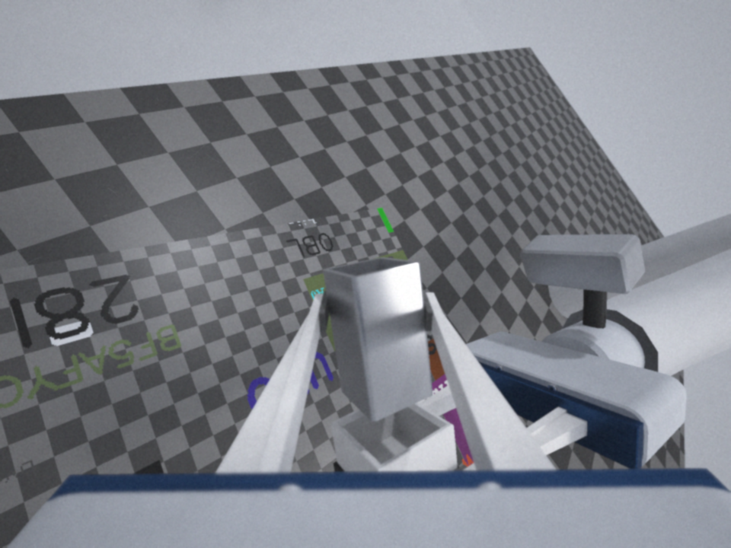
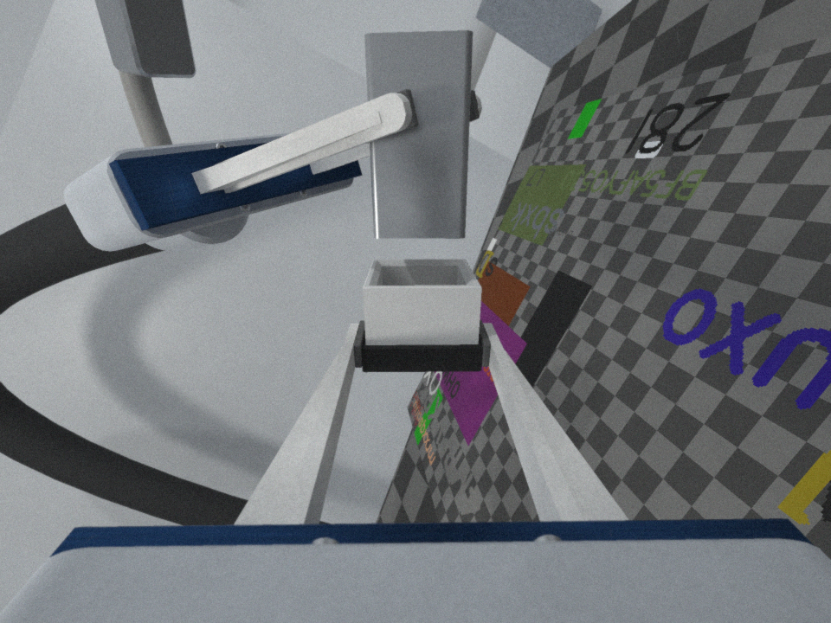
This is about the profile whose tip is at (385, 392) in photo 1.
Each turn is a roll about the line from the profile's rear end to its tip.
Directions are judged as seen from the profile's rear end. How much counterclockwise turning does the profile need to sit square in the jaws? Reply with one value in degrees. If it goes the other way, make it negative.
-28.4
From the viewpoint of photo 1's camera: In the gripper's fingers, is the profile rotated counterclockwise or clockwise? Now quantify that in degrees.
Counterclockwise, 28.4°
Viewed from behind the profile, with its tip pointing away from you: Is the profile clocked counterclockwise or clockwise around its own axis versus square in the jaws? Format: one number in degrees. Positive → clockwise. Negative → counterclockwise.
-28.4
